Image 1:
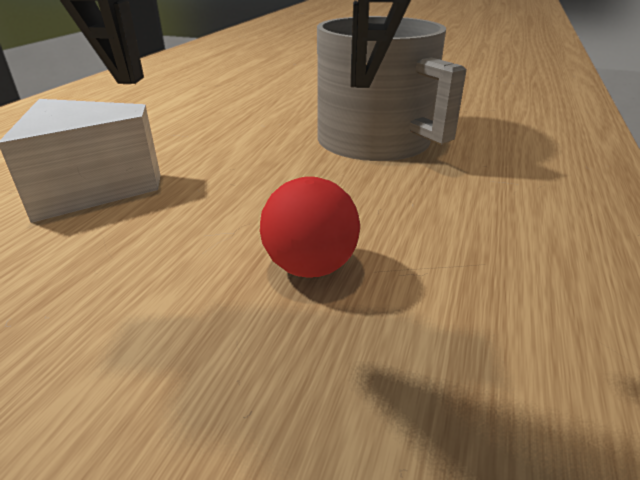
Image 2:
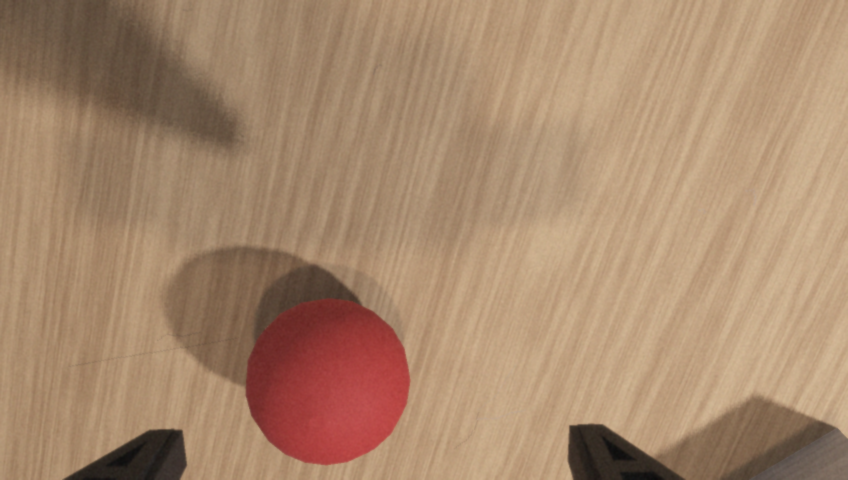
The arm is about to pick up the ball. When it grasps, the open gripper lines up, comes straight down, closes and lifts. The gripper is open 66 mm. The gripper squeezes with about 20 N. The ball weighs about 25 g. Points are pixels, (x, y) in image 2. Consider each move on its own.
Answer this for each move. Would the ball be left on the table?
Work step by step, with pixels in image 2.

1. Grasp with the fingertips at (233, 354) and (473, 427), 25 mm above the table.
Way in: clear.
The fingers overlap it by 18 mm from their tips.
Width at the pads: 42 mm
Once gripped, the pads press on it about 10° from head-on.
Weight: about 25 g
Center of mass: (328, 379), 1 mm horizontally from the middle of where it's gripped
The pads can hold that.
Answer: No.

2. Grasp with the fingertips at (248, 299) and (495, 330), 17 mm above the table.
Way in: clear.
The fingers overlap it by 20 mm from their tips.
They only catch its edge, so the first finger pushes it aside.
Answer: Yes.

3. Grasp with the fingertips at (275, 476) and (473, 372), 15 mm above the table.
Way in: clear.
The fingers overlap it by 20 mm from their tips.
They only catch its edge, so the first finger pushes it aside.
Answer: Yes.
